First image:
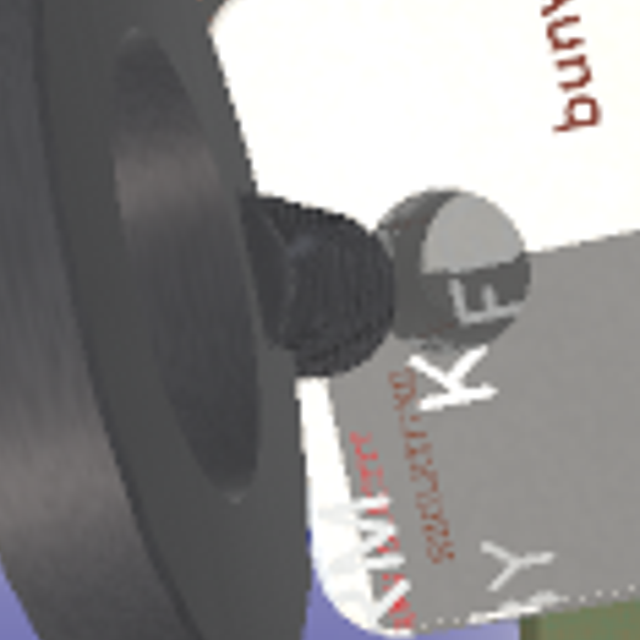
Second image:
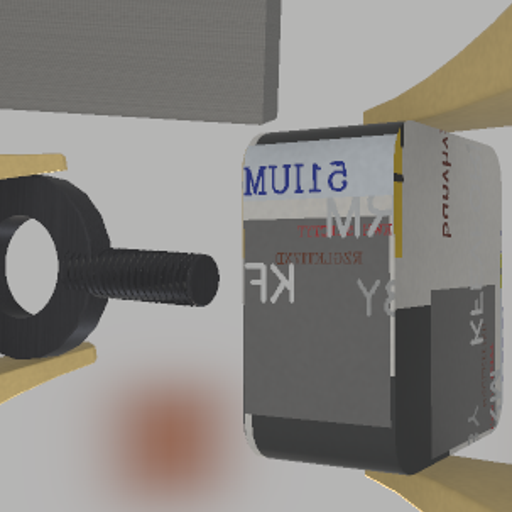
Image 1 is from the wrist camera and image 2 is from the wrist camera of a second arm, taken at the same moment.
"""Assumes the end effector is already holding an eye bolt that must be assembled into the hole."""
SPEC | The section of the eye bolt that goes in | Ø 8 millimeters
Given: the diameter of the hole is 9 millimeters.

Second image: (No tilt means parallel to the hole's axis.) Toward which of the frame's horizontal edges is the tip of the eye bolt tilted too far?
Toward the bottom edge
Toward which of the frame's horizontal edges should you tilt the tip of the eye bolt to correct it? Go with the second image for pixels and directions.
Toward the top edge
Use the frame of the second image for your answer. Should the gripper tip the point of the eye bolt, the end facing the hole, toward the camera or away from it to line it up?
Toward the camera
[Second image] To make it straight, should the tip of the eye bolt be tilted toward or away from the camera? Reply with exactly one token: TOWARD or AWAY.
TOWARD
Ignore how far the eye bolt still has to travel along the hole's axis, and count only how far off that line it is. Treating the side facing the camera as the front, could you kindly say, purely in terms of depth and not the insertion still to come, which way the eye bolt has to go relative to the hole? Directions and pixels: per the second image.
Toward the front
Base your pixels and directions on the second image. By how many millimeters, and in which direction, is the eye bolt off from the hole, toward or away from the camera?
1.7 mm away from the camera
